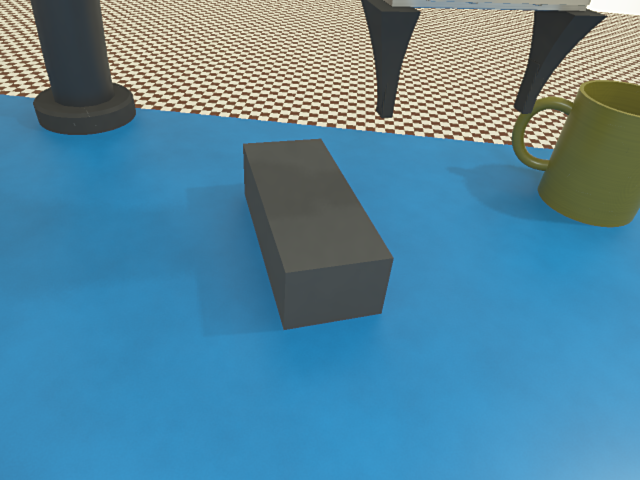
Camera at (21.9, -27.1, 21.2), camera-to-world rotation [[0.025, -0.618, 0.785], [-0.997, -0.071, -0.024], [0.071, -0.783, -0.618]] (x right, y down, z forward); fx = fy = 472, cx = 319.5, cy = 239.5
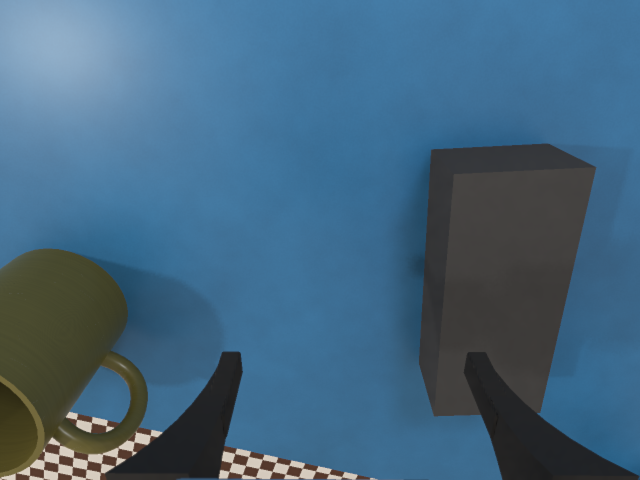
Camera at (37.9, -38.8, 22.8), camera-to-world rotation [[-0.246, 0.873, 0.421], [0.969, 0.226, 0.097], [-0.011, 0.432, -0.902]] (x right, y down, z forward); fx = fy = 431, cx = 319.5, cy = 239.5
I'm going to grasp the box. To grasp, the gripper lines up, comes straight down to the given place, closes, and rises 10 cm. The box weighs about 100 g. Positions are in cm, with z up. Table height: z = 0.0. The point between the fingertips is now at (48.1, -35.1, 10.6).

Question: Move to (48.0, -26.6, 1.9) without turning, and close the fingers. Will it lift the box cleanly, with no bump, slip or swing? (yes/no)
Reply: yes

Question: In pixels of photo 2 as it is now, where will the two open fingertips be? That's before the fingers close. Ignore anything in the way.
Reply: (416, 284) and (561, 284)

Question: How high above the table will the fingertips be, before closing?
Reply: 1.9 cm

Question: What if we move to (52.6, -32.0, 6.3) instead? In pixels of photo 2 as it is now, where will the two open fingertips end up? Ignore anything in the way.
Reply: (302, 383) and (463, 383)

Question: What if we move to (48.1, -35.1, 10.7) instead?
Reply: (241, 363) and (465, 363)
